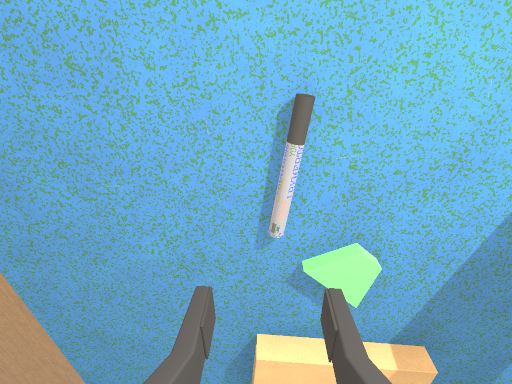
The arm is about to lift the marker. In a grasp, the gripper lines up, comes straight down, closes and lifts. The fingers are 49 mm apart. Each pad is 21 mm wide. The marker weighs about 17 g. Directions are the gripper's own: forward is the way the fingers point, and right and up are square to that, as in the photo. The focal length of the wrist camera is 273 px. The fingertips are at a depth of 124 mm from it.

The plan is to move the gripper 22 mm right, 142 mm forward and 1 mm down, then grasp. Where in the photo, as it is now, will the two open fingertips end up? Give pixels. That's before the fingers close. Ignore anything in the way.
[264, 176] and [318, 176]

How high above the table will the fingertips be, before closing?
16 mm

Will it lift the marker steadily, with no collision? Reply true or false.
false

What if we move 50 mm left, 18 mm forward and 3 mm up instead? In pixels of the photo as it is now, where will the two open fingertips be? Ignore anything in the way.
[122, 268] and [216, 270]

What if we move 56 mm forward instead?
[228, 231] and [306, 231]

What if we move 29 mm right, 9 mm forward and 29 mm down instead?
[275, 328] and [368, 330]

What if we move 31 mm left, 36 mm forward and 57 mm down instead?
[184, 317] and [257, 319]
